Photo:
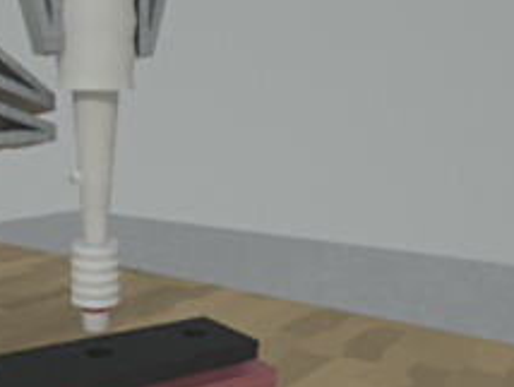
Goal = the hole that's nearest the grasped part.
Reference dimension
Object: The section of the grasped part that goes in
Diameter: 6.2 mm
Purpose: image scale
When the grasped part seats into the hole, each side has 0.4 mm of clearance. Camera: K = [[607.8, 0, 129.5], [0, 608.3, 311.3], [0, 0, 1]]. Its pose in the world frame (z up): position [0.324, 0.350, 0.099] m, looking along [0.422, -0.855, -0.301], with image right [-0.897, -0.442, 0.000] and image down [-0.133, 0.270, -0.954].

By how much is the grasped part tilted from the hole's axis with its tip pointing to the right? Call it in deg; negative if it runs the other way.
-1
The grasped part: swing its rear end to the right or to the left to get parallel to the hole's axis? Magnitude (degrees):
Left, 1 degree
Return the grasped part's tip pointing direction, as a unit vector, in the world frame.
[0.04, -0.04, -1.00]
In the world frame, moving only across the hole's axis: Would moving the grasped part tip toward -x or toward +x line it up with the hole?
-x
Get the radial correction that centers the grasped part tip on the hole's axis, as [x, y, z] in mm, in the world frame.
[-1.6, 1.0, 0.0]
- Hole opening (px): (99, 352)
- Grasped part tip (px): (95, 327)
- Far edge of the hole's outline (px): (99, 347)
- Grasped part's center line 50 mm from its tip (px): (95, 122)
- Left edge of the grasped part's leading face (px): (83, 327)
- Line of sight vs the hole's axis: 69 degrees
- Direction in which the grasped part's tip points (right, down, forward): [-0.02, 0.94, 0.35]
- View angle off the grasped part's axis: 68 degrees
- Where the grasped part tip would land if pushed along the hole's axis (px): (96, 350)
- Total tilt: 3 degrees
